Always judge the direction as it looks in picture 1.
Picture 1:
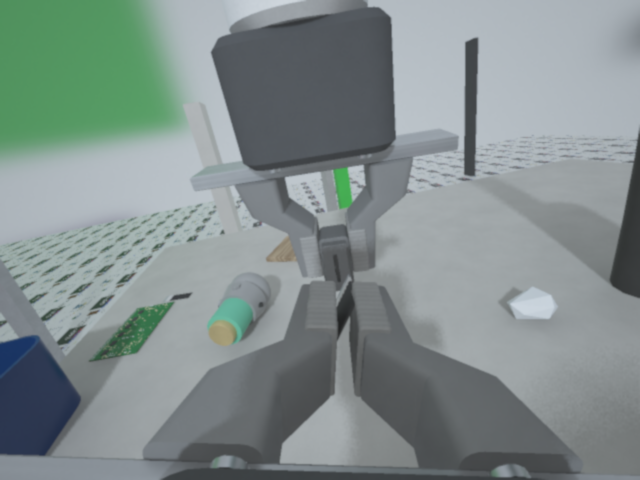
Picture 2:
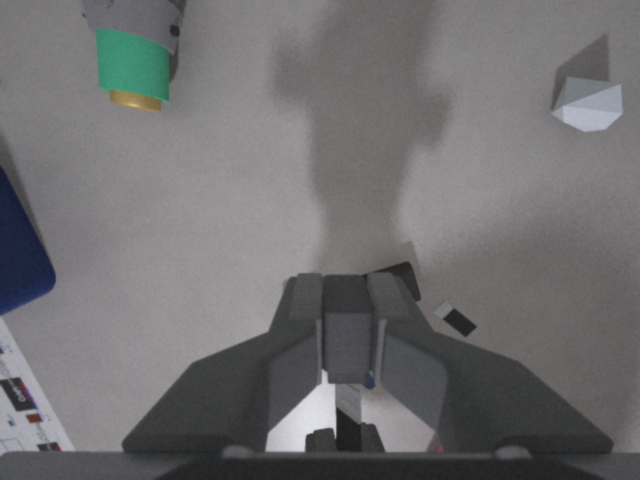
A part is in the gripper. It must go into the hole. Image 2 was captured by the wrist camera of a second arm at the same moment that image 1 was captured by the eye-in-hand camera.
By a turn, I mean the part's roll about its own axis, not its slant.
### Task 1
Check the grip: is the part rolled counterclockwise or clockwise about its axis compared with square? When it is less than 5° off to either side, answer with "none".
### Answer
clockwise
